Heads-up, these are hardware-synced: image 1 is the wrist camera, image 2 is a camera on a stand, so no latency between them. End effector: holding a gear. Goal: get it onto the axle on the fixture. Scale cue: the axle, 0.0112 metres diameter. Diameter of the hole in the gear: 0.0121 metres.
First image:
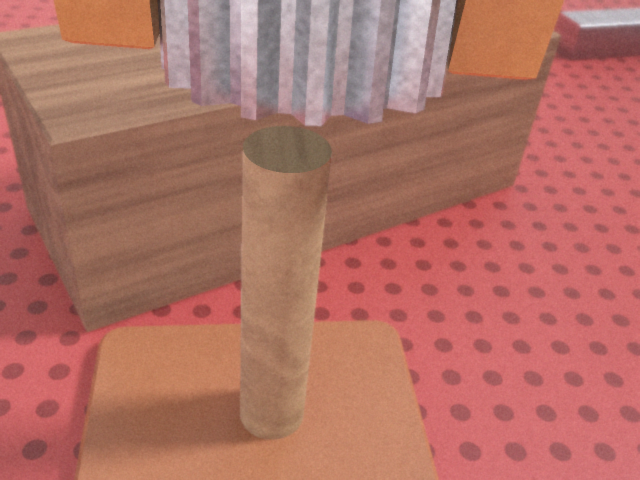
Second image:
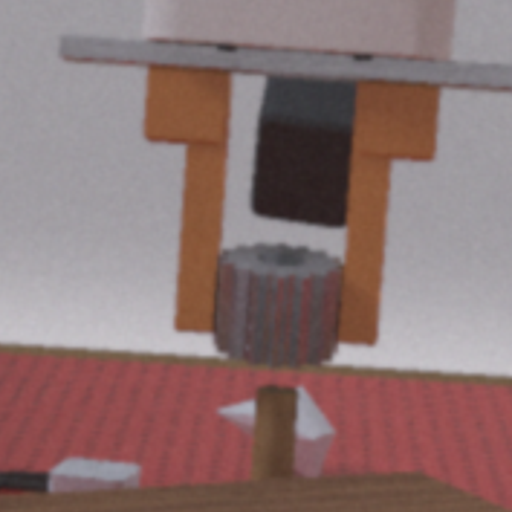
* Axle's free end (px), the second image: [277, 389]

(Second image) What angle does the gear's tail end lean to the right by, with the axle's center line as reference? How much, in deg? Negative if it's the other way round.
0.6

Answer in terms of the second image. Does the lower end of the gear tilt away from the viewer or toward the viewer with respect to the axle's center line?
Away

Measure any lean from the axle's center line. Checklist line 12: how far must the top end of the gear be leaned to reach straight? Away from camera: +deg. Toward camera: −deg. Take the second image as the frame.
7.5°
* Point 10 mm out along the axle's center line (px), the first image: [291, 74]
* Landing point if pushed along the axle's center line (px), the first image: [298, 148]
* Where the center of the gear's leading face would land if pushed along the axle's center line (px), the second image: [272, 389]
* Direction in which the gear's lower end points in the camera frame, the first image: [-0.06, 0.85, 0.52]
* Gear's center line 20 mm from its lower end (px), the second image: [280, 274]
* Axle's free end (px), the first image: [287, 148]
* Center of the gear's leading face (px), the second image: [274, 349]
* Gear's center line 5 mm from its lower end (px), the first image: [306, 28]
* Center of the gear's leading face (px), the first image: [304, 72]

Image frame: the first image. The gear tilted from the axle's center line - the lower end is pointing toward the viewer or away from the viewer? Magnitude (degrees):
Toward, 7.4 degrees

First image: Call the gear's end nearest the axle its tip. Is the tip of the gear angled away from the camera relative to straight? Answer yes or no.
no
